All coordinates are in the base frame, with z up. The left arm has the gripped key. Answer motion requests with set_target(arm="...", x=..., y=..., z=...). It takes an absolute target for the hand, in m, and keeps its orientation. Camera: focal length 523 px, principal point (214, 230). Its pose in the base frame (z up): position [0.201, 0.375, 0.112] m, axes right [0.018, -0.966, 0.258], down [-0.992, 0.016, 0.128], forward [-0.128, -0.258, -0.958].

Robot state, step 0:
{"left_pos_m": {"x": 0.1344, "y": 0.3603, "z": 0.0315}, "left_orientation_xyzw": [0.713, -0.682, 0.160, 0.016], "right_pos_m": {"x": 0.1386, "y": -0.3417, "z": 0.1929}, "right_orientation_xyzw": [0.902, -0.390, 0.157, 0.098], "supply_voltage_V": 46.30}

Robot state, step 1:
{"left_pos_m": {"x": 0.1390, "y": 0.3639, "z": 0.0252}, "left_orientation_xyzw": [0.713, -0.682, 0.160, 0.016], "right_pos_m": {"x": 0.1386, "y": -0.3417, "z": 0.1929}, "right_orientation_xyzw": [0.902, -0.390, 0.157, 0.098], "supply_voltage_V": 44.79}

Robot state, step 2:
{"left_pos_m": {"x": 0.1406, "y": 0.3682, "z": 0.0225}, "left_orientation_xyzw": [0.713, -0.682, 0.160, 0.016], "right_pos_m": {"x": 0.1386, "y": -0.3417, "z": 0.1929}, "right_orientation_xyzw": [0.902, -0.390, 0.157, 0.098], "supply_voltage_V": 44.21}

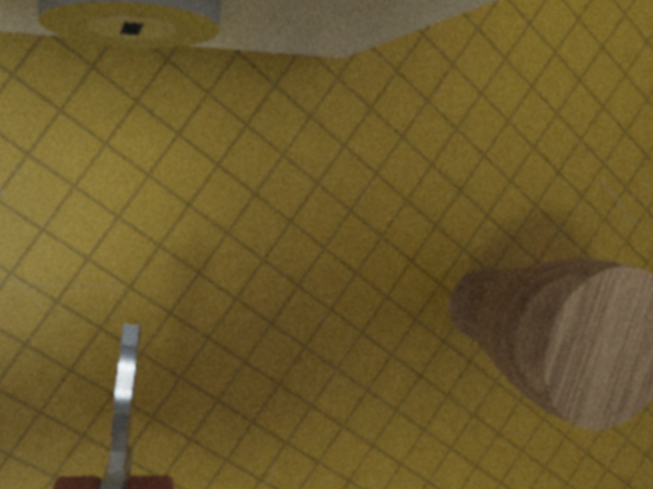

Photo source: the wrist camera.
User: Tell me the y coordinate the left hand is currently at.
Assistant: 0.3682 m
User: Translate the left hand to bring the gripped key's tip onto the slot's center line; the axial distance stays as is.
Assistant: set_target(arm="left", x=0.1406, y=0.3684, z=0.0238)
